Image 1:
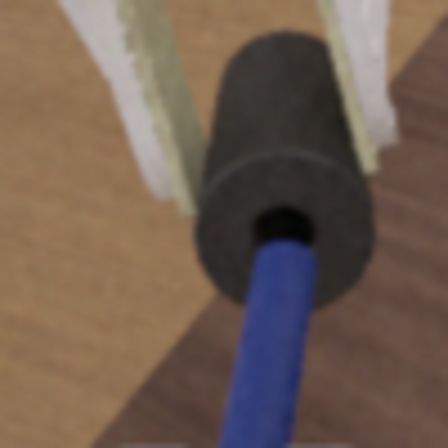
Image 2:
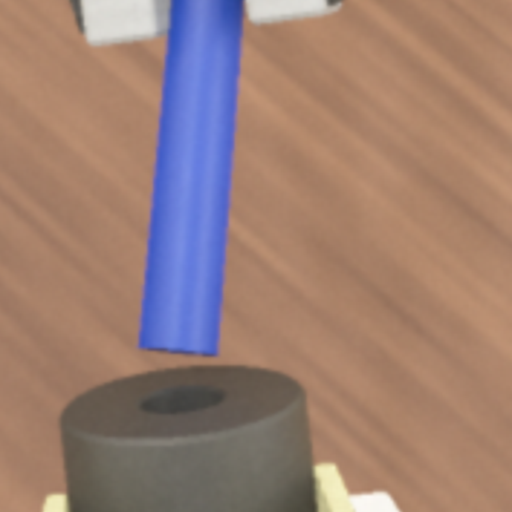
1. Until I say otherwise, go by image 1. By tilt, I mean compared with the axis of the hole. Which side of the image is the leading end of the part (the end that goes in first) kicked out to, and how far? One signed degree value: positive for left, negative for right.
-6.7°
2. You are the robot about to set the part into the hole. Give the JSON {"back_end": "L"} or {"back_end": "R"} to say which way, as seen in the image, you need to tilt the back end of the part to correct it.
{"back_end": "R"}
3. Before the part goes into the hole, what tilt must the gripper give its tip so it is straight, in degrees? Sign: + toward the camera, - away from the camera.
-19.9°
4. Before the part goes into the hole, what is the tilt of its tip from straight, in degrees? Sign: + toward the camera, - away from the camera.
+19.9°
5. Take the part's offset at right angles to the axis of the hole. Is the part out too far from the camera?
Yes
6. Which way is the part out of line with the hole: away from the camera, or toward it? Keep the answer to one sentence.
It is out of line away from the camera.
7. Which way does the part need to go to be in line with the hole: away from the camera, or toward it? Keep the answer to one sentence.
It needs to go toward the camera.
